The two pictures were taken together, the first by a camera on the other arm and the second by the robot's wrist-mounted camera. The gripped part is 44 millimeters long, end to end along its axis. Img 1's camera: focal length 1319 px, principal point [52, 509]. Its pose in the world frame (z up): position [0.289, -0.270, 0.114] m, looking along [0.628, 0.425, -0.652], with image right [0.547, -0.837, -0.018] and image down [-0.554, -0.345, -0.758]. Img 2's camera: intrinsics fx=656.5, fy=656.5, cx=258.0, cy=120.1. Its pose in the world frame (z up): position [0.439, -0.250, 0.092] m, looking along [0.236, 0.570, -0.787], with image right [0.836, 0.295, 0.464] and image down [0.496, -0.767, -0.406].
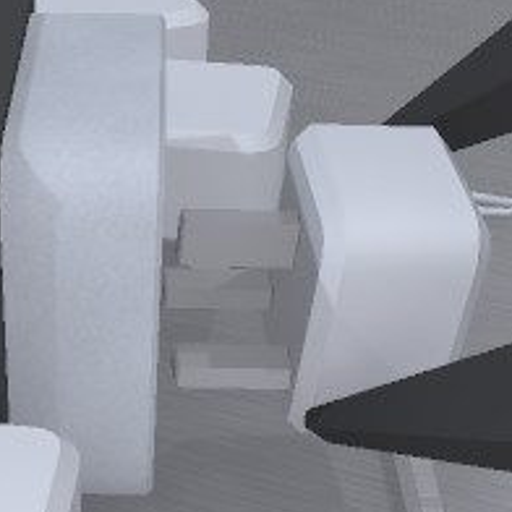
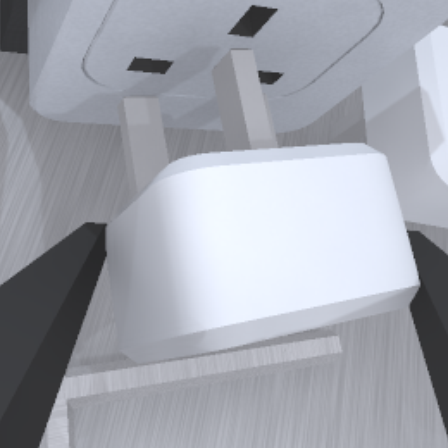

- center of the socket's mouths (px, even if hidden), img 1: [159, 237]
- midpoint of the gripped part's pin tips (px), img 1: [173, 277]
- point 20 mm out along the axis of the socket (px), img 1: [286, 240]
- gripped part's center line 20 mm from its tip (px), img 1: [295, 279]
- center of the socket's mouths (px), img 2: [231, 45]
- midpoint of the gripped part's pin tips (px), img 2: [213, 76]
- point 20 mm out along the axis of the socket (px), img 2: [249, 157]
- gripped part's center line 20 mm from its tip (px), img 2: [235, 188]
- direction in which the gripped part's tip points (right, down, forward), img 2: [-0.20, -0.94, 0.29]
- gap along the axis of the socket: 2 mm
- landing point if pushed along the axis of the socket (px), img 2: [212, 64]
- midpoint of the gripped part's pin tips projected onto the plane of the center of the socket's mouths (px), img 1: [158, 276]
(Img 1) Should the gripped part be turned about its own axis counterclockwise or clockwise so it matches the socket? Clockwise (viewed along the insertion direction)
clockwise
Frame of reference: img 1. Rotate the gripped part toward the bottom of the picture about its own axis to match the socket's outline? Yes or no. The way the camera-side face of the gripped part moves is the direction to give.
no
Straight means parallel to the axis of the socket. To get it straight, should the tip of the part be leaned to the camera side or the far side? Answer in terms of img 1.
Lean it 6° to the far side.
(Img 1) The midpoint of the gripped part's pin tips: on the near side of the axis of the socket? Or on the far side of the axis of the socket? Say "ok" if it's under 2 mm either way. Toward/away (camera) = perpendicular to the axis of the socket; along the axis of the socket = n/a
far side
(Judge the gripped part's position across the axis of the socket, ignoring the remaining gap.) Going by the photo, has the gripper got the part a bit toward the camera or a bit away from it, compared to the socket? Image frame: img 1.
A bit away from the camera, 3 mm.
